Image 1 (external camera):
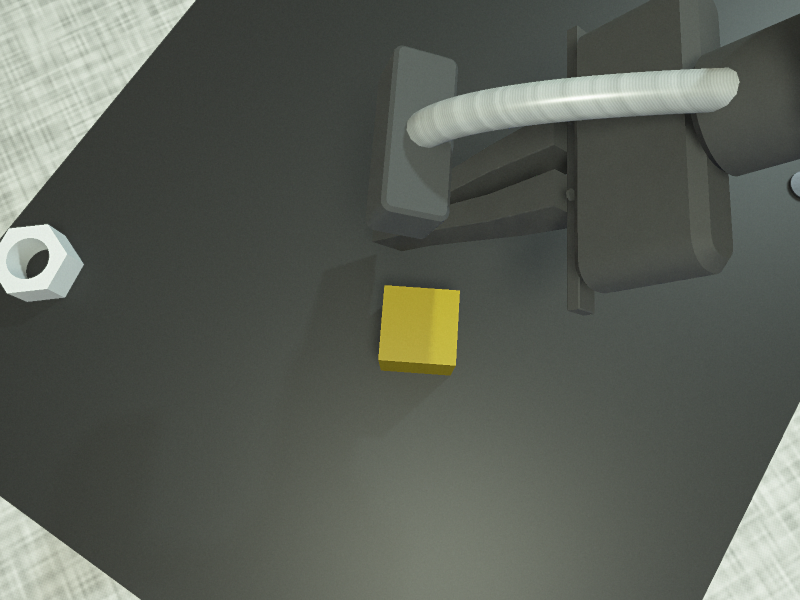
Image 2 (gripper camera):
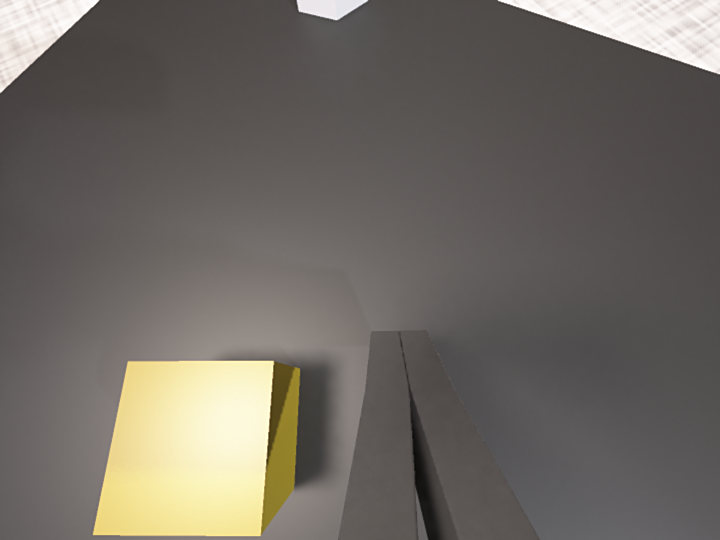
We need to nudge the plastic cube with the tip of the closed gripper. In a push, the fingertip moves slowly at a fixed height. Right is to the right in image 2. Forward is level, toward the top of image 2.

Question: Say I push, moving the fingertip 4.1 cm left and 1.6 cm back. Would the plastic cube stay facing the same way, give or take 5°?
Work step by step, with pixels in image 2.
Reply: The push goes from (398, 360) to (262, 415).
In image 2, it goes mostly left.
The center of mass is at (220, 432). Projected to the push's height, it's at (214, 434).
The push's line passes through the center of mass.
Pushing left, through the center of mass, slides it with almost no turn.
Answer: Yes
